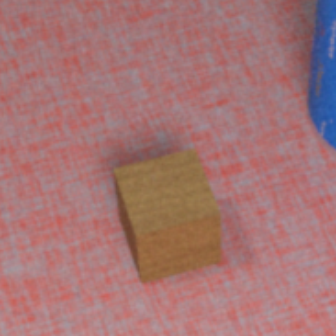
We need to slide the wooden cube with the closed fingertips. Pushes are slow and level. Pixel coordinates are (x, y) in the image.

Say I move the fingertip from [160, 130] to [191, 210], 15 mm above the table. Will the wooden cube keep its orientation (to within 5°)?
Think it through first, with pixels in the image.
In the image, it goes mostly down.
The center of mass is at [167, 216].
The push's line passes right of the center of mass.
Pushing down, right of the center of mass, turns it clockwise.
Answer: No
